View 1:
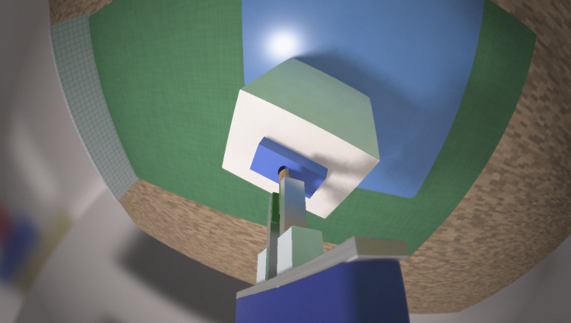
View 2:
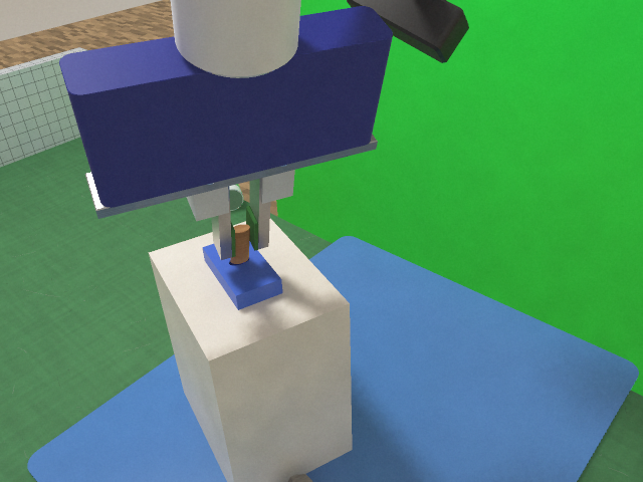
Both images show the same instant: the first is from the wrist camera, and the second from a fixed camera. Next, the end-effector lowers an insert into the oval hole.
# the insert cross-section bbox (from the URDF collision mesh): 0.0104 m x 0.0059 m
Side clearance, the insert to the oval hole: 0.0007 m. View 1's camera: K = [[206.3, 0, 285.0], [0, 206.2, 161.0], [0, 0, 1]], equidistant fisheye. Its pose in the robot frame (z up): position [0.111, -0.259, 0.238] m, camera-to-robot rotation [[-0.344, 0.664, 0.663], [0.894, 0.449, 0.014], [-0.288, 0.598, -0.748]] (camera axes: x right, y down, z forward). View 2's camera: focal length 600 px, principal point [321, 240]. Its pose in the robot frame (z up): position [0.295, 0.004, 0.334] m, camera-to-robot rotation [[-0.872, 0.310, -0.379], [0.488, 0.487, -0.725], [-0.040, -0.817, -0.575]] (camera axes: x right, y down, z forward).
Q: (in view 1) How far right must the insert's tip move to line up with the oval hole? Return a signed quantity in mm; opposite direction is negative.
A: -0.8
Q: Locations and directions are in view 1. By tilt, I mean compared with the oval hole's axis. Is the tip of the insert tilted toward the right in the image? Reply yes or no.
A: no
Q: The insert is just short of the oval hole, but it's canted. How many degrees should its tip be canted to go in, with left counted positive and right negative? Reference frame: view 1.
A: -19°
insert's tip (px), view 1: [283, 173]
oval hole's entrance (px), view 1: [283, 171]
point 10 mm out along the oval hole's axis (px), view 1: [278, 181]
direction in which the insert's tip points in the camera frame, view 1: [-0.01, -0.71, 0.71]
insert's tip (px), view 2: [239, 259]
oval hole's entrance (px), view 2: [239, 260]
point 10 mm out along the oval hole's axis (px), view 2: [237, 245]
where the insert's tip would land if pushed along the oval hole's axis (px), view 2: [240, 261]
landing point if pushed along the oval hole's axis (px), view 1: [284, 172]
